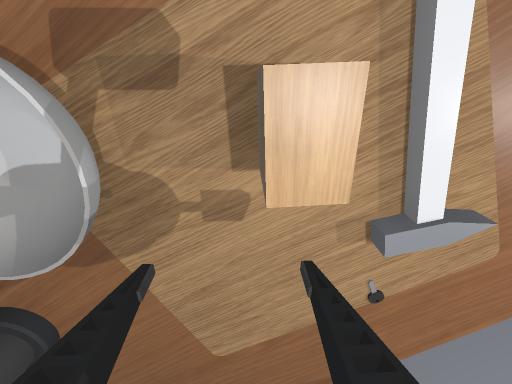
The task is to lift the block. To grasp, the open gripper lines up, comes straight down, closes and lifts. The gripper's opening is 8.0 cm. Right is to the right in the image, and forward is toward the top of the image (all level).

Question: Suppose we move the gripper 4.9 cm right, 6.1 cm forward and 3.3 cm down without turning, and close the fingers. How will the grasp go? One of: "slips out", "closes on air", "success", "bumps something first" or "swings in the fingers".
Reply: success
